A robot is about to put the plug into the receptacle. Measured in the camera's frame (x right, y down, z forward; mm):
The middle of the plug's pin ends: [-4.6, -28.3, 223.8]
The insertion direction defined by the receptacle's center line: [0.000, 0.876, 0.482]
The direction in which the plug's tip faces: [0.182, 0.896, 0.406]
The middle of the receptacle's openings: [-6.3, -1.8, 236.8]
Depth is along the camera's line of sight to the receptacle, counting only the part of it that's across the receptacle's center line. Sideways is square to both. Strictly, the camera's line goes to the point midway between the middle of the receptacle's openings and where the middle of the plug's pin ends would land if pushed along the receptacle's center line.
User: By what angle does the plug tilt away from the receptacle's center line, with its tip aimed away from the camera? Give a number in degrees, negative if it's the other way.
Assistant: -4.7
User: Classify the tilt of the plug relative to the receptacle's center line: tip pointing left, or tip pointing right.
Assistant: right
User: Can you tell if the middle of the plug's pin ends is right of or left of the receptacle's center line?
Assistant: right
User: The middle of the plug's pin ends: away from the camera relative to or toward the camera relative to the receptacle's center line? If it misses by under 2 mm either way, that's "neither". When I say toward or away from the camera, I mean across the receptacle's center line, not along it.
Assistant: neither
